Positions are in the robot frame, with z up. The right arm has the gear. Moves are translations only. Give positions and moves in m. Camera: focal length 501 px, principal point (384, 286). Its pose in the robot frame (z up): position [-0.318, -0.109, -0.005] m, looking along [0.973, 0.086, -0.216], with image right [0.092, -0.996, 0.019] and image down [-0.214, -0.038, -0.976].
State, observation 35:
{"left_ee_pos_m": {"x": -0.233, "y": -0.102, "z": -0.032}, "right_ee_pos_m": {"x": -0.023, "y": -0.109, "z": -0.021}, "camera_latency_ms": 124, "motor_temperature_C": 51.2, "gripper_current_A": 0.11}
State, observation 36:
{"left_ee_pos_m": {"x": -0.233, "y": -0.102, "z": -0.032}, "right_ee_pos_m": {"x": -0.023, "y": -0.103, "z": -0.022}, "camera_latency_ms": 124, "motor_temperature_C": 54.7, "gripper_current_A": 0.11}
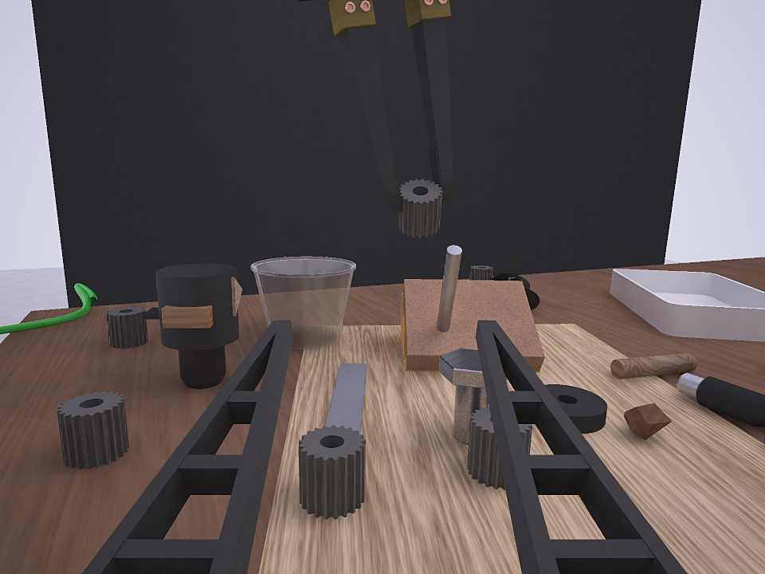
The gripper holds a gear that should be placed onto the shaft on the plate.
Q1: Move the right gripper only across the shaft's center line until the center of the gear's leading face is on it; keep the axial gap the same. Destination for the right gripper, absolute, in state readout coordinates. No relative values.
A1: {"x": -0.041, "y": -0.124, "z": -0.033}
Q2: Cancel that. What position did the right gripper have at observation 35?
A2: {"x": -0.023, "y": -0.109, "z": -0.021}
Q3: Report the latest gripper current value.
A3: 0.11 A
